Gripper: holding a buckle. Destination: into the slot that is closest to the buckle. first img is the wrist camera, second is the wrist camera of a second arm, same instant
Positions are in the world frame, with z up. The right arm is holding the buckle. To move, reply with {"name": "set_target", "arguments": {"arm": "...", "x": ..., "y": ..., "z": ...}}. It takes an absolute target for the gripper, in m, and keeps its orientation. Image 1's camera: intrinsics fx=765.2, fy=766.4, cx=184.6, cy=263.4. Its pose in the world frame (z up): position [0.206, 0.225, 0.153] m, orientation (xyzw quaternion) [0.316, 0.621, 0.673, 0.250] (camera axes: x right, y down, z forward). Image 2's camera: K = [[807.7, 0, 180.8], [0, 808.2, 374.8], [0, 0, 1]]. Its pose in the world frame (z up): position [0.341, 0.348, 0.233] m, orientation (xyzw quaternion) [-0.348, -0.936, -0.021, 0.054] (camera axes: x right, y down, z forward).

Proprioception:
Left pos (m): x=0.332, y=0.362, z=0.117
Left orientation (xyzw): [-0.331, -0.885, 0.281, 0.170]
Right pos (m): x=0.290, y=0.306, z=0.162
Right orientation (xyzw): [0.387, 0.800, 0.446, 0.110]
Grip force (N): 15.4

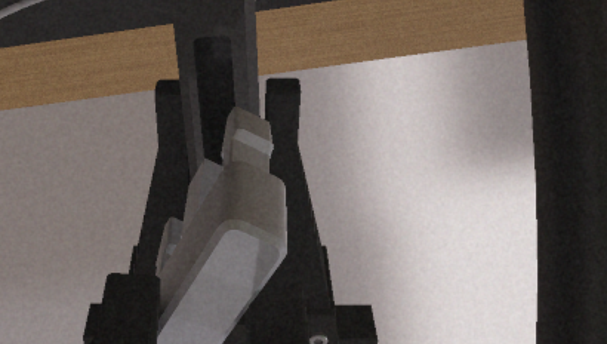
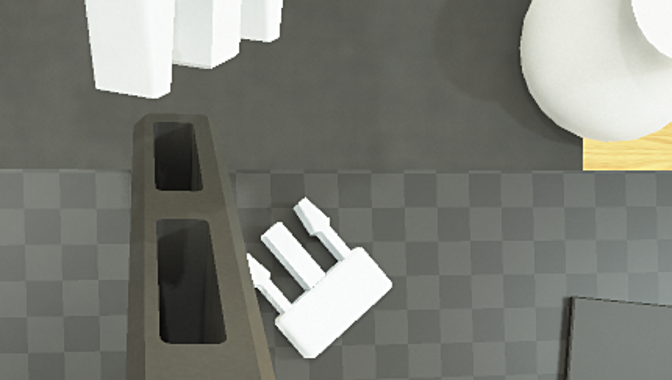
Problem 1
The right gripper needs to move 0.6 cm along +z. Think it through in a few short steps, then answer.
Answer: Now at x=0.290, y=0.306, z=0.162
Move by x=0.000, y=0.000, z=0.006
x: 0.290 + 0.000 = 0.290
y: 0.306 + 0.000 = 0.306
z: 0.162 + 0.006 = 0.168
Final answer: {"name": "set_target", "arguments": {"arm": "right", "x": 0.290, "y": 0.306, "z": 0.168}}
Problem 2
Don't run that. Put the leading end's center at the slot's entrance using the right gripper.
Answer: {"name": "set_target", "arguments": {"arm": "right", "x": 0.304, "y": 0.323, "z": 0.146}}
